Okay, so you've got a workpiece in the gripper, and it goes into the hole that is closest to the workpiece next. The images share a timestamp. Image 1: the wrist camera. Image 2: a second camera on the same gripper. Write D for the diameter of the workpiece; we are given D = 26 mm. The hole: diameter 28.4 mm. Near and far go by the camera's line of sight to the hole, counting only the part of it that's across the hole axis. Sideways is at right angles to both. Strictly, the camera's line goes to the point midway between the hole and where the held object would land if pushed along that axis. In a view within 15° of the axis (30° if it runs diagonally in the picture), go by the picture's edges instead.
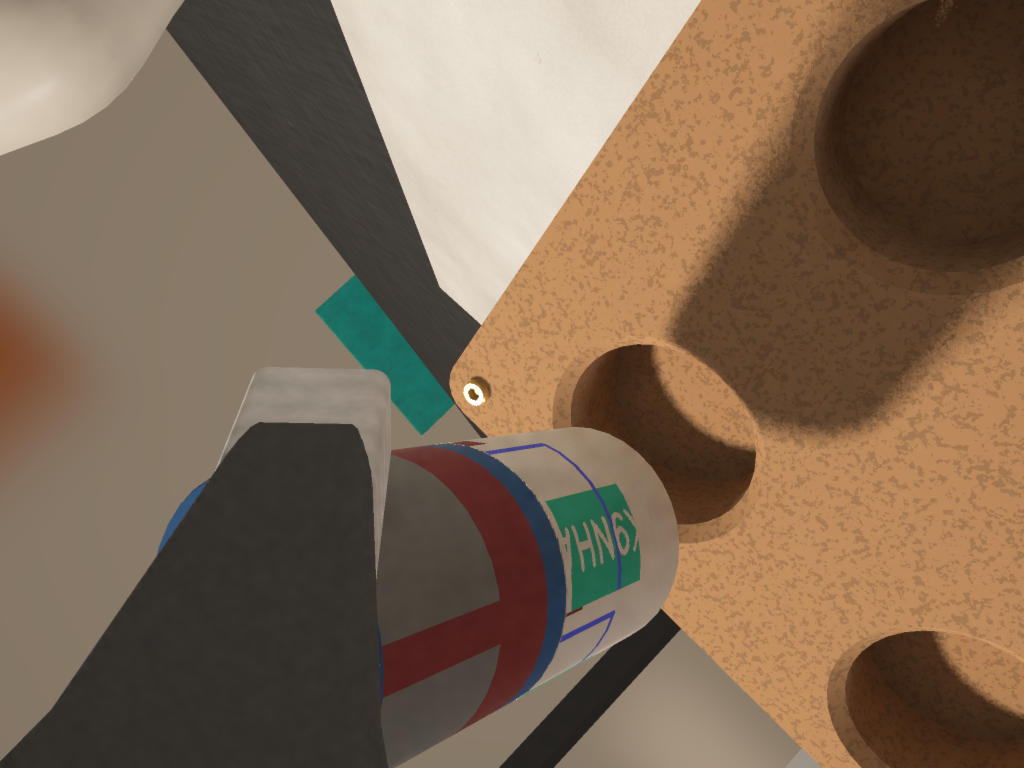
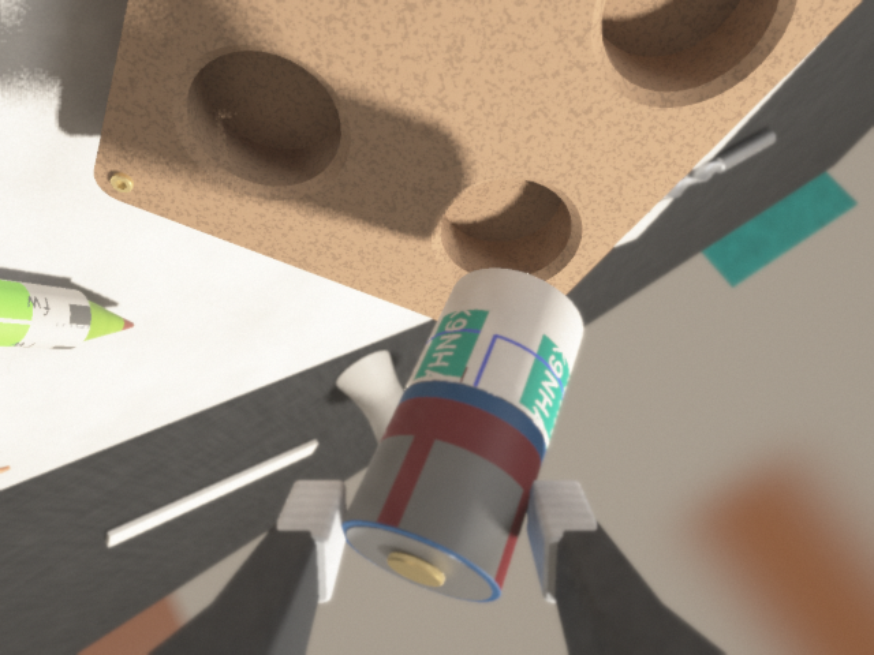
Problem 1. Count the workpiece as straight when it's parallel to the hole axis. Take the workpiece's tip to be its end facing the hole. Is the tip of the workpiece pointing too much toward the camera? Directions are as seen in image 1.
No
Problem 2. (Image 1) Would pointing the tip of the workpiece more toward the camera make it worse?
No
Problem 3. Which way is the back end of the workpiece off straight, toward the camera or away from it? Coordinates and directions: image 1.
Toward the camera, by 16°.
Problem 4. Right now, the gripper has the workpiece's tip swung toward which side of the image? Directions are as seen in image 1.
Right
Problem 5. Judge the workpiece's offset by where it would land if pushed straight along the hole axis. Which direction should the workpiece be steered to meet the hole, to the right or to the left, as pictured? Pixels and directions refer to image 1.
It should be steered to the left.
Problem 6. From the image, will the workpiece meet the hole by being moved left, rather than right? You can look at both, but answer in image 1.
Yes
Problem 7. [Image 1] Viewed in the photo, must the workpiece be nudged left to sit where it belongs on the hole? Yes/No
Yes
